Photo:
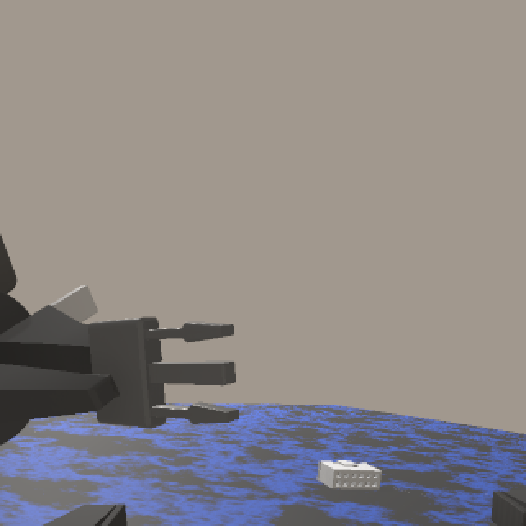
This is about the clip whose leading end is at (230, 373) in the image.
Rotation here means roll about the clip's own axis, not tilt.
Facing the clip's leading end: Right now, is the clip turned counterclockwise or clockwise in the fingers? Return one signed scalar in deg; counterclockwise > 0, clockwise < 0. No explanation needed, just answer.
-24
